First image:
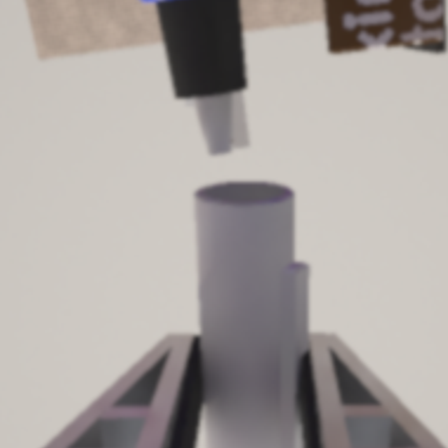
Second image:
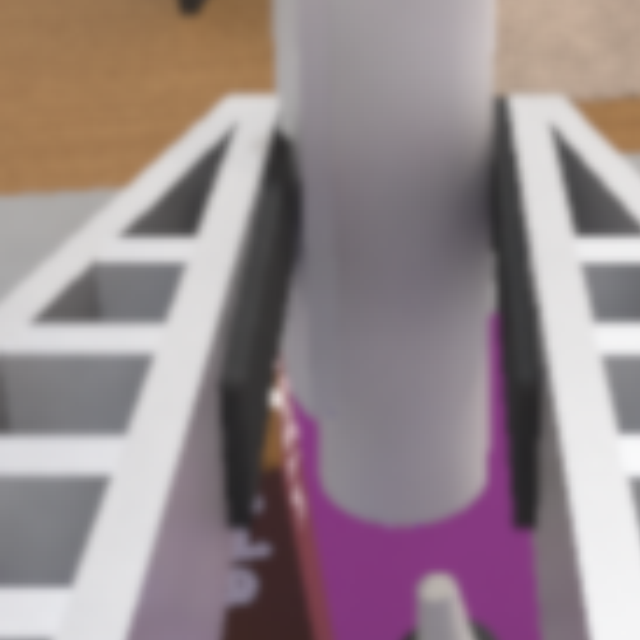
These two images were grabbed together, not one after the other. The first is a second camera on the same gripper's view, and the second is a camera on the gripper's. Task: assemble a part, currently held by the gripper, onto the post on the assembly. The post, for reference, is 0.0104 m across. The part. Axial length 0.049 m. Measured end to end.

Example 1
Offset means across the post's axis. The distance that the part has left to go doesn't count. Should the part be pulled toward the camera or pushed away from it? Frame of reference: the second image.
pulled
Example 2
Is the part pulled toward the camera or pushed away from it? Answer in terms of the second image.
pushed
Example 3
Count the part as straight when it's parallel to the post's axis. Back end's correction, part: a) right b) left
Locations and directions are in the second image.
b
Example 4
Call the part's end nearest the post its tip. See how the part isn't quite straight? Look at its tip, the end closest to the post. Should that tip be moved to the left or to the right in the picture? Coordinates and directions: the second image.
Right
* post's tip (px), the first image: [220, 152]
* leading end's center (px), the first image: [244, 191]
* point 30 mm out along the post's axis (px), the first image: [250, 358]
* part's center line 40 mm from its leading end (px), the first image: [249, 434]
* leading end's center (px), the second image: [403, 473]
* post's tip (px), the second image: [436, 587]
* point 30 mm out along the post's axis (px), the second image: [391, 279]
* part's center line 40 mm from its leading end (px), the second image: [400, 42]
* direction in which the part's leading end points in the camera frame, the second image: [0.00, 0.92, 0.38]
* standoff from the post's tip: 7.0 mm
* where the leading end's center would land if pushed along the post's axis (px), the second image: [413, 537]
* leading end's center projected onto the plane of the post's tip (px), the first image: [237, 142]
